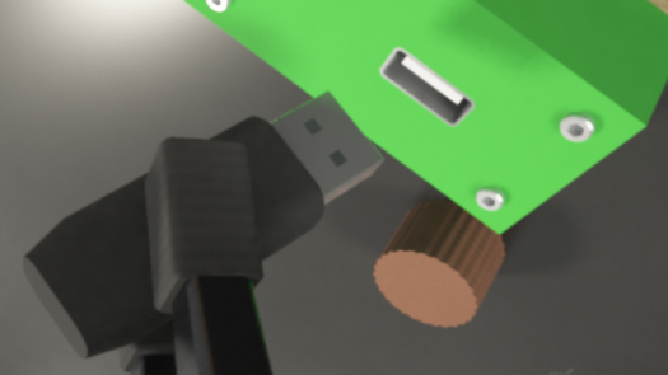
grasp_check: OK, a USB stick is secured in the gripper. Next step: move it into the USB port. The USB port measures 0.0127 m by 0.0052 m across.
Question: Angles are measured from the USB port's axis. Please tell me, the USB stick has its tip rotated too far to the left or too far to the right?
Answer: Too far to the right.
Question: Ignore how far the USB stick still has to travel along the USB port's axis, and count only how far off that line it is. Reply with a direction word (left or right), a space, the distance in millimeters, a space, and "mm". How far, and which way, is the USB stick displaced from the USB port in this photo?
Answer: left 4.8 mm
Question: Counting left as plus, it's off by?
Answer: 4.8 mm
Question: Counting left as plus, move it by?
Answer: -4.8 mm
